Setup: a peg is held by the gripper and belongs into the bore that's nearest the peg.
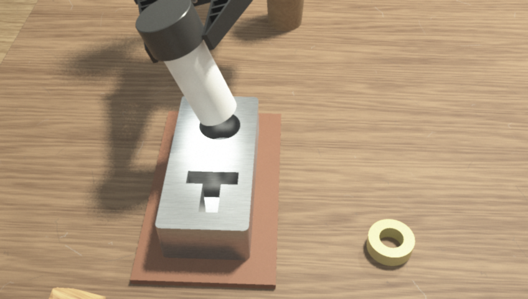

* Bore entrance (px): [219, 125]
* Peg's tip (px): [217, 111]
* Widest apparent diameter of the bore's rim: 41 px
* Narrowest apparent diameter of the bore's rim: 29 px
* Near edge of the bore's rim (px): [221, 140]
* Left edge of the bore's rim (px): [199, 127]
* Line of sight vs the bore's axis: 46.1 degrees
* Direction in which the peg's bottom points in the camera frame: [0.34, 0.67, 0.66]
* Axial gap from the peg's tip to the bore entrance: 12.1 mm
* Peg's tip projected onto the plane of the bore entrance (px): [218, 123]
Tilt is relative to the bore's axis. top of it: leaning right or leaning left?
left
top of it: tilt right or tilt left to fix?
right
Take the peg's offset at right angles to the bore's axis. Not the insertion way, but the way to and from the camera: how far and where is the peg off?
2.0 mm too far from the camera
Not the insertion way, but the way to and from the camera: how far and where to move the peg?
2.0 mm closer to the camera
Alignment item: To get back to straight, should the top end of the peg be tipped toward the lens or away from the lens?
The top end should be tipped 3.7° toward the lens.
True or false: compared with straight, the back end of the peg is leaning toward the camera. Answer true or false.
false
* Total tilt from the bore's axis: 19.5 degrees
